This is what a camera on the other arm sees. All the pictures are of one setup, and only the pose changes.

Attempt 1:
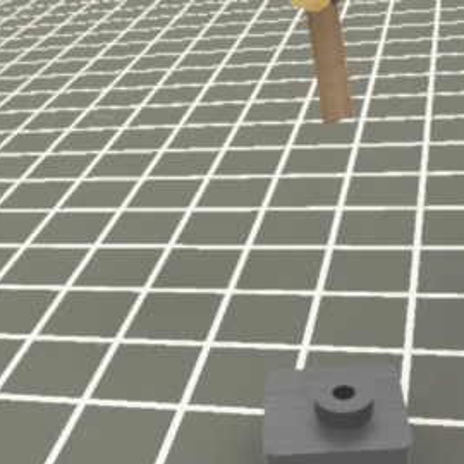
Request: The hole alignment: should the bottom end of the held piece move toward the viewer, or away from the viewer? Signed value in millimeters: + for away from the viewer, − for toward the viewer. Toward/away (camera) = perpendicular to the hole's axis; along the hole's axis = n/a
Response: -0.6
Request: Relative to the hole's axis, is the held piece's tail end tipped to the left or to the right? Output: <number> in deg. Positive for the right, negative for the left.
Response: -9
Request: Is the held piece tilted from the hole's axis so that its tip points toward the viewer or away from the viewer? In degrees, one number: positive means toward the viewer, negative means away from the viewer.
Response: 18
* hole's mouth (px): [343, 392]

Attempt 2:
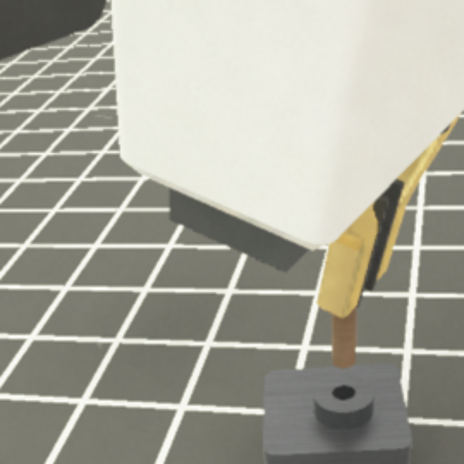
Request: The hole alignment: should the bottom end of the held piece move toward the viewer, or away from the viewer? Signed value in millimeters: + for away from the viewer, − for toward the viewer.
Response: 0.0
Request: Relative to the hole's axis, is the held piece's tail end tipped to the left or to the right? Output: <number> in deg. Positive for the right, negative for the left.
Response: 0
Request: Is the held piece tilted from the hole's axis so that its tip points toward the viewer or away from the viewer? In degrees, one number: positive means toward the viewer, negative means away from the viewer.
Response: 0
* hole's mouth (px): [343, 392]

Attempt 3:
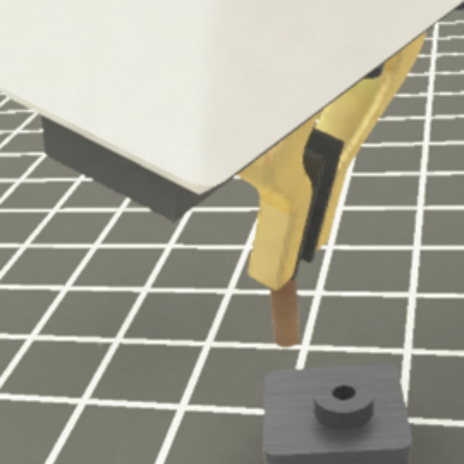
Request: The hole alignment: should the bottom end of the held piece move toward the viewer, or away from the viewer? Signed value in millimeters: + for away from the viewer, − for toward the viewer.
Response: 7.1
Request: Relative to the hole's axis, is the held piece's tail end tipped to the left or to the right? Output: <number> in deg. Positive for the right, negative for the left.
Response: 0
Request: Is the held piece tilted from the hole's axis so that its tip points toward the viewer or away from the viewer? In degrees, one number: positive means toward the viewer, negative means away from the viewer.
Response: 0
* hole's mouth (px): [343, 392]

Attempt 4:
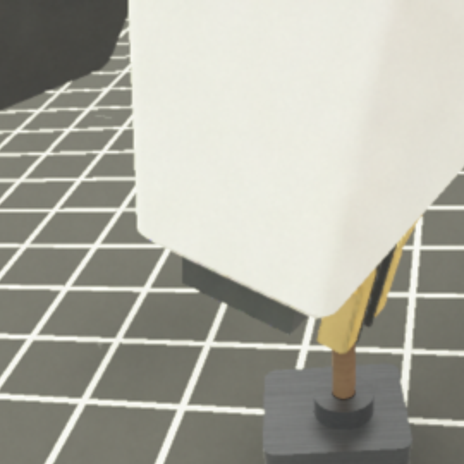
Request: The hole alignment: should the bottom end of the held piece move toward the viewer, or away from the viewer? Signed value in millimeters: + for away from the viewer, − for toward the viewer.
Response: 0.0
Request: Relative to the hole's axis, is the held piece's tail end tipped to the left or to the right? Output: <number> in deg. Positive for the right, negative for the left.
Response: 0
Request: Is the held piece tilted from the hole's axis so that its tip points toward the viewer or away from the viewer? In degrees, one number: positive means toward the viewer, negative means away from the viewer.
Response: 0
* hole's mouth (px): [343, 392]

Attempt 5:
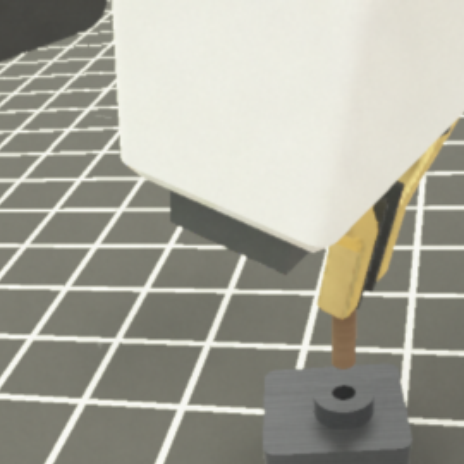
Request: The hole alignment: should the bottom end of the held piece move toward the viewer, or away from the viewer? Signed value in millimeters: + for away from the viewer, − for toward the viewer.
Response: -0.1
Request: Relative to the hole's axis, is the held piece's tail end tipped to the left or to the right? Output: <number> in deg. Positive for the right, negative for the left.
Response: 0
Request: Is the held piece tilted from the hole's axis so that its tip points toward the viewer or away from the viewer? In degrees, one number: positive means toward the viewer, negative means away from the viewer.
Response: 0
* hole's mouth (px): [343, 392]

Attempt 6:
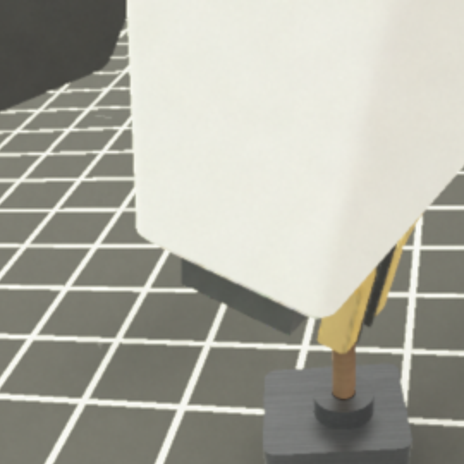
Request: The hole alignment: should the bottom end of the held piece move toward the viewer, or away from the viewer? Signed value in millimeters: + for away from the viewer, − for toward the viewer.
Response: 0.0
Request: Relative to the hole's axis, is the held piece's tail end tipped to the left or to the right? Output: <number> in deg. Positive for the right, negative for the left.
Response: 0
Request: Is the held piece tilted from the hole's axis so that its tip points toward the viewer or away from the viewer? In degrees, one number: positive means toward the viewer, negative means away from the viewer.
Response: 0
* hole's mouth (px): [343, 392]

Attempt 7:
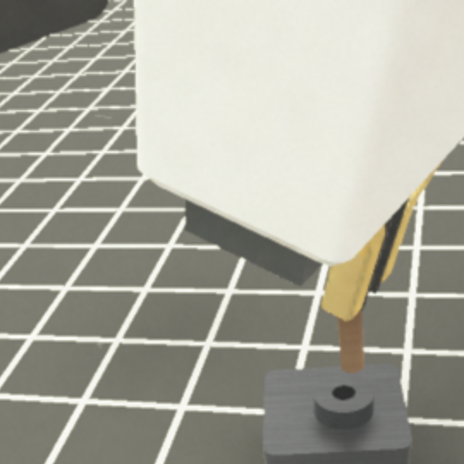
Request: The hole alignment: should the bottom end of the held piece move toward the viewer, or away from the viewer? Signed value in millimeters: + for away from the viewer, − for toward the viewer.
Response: 1.0
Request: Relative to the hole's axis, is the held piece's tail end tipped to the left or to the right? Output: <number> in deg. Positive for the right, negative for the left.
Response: -4
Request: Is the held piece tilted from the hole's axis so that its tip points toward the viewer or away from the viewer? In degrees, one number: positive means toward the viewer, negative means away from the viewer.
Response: 3
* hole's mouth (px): [343, 392]

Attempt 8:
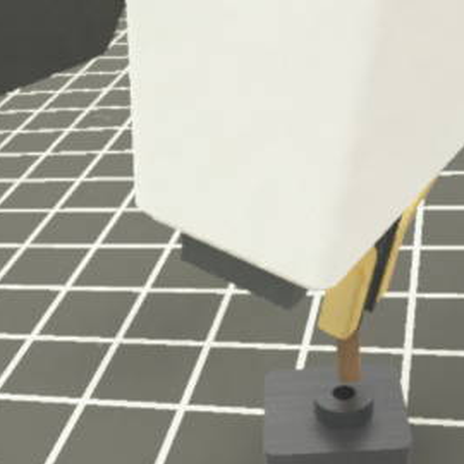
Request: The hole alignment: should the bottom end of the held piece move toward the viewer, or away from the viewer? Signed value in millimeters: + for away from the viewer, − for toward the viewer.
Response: -2.6
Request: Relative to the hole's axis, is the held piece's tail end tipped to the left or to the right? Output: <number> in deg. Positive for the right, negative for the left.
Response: -3
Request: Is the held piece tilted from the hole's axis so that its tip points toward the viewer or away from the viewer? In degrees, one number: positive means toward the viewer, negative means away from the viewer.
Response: -2
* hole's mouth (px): [343, 392]
